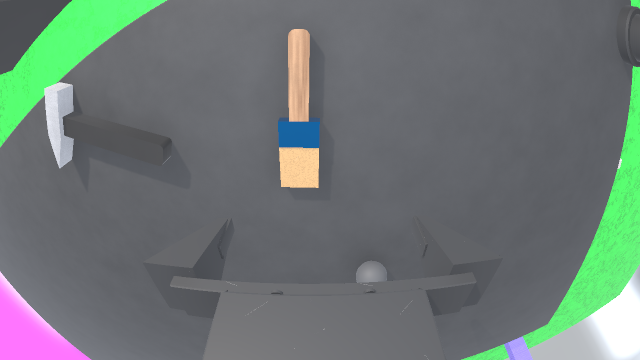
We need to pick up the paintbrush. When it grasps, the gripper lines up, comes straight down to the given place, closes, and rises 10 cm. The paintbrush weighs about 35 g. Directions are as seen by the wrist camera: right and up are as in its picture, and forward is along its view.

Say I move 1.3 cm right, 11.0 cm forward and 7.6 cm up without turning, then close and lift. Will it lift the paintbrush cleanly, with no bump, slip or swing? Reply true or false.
false

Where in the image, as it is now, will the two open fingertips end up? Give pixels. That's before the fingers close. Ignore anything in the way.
(283, 125) and (386, 124)

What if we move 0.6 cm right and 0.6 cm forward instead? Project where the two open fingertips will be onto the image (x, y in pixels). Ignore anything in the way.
(247, 222) and (418, 219)

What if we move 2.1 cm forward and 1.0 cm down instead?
(244, 233) and (400, 232)

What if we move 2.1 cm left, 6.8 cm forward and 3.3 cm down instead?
(235, 250) and (356, 250)

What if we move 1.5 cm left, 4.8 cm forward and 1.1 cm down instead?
(234, 227) and (369, 227)

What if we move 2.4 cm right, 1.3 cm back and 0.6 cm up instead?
(271, 217) and (461, 212)

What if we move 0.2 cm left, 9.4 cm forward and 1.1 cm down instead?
(263, 219) and (374, 218)

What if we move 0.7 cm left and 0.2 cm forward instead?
(222, 223) and (398, 221)

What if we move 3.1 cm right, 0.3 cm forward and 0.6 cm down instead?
(289, 234) and (457, 228)
